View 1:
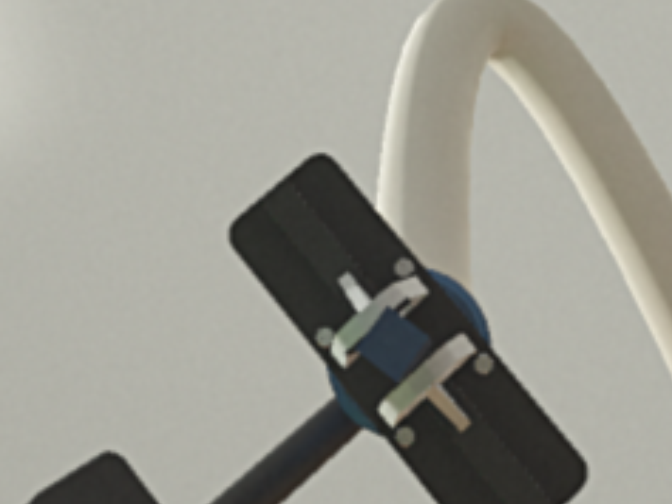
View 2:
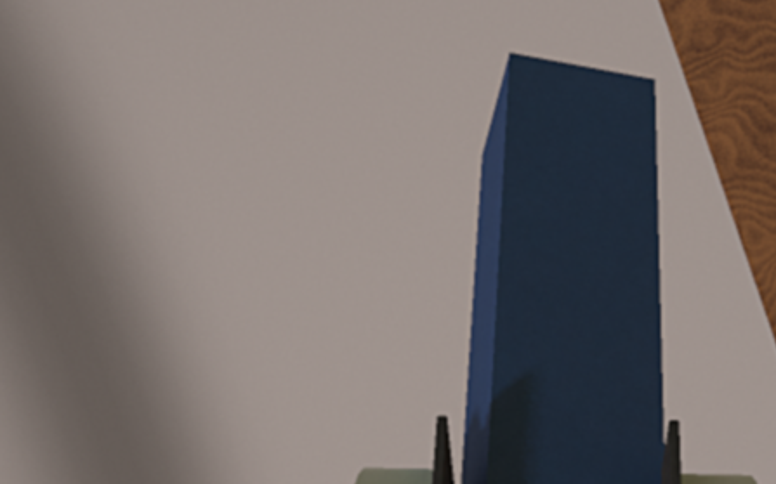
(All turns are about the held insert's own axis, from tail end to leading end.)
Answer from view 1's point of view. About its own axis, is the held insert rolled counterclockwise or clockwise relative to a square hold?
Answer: Counterclockwise
